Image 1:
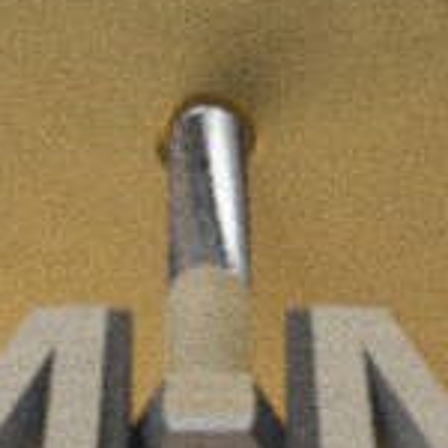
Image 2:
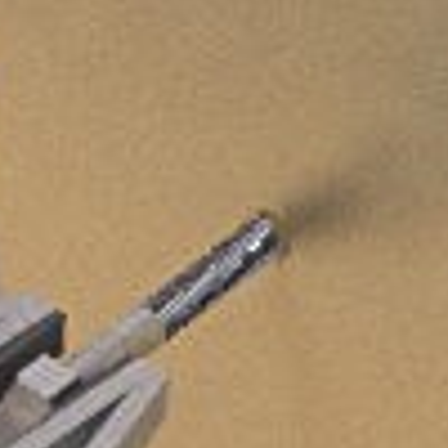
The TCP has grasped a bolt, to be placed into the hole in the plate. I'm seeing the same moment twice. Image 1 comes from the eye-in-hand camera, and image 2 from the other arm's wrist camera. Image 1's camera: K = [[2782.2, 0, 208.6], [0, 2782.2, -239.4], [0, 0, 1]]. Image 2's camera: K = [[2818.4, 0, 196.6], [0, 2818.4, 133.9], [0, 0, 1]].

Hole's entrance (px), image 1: [210, 142]
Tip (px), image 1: [209, 139]
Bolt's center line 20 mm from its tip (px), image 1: [209, 307]
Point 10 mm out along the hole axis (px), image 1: [190, 210]
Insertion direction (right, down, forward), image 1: [0.12, -0.28, 0.95]
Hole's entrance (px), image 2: [267, 238]
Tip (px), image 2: [264, 236]
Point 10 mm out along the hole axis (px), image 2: [201, 273]
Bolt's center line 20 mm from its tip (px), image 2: [144, 329]
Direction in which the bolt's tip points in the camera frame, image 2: [0.64, -0.45, 0.62]
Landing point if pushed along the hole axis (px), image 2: [267, 235]
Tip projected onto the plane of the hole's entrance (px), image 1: [209, 136]
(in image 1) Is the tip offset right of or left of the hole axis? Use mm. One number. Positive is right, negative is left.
-0.1
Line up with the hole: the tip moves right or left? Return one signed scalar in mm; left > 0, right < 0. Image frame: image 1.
-0.1
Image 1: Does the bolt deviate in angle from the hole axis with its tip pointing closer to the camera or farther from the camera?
Closer
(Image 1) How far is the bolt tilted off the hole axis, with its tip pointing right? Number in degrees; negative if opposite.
-7
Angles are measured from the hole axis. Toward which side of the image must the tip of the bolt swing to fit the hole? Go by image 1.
Right
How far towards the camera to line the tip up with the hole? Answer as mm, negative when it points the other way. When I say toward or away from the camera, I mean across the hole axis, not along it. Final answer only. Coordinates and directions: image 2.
-0.3
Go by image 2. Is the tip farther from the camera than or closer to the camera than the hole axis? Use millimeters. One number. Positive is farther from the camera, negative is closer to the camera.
-0.3
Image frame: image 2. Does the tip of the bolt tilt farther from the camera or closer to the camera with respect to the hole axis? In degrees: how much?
1 degree farther
